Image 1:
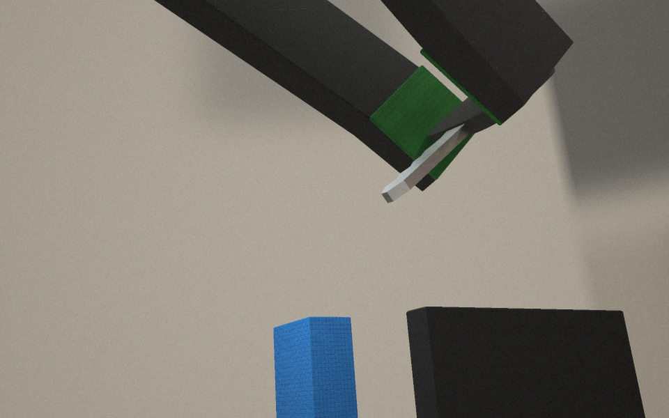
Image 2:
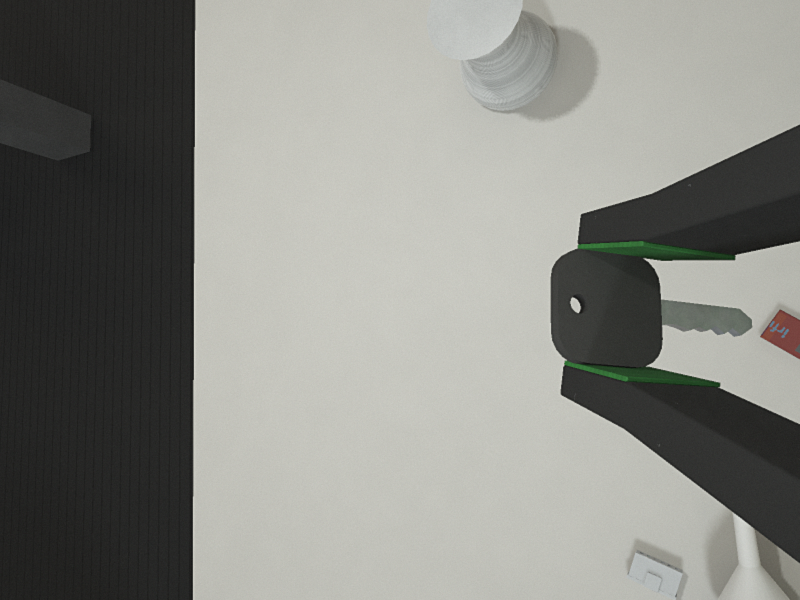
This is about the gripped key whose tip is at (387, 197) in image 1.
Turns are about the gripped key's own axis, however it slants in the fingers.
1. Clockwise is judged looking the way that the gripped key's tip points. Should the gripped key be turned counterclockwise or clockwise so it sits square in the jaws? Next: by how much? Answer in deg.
Clockwise, 14 degrees
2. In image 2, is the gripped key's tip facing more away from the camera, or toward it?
Away
